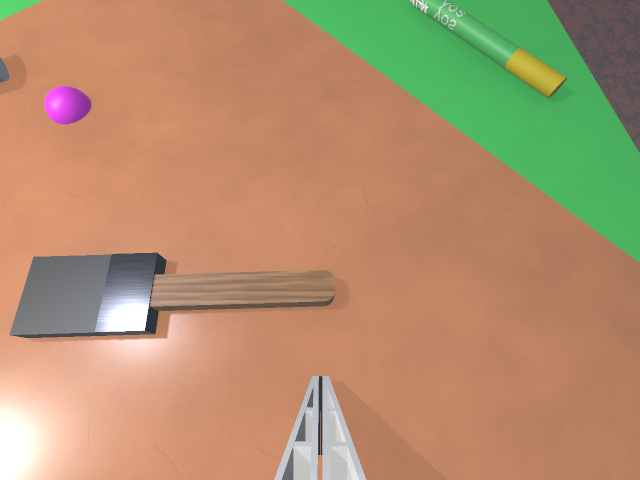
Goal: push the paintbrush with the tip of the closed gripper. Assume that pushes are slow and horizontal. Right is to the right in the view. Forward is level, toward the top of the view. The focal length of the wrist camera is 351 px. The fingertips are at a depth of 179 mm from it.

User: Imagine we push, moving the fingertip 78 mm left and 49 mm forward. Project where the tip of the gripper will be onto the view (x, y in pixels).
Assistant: [182, 296]

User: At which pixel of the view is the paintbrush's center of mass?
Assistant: [154, 293]

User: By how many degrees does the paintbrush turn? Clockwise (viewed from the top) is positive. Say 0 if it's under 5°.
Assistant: -10
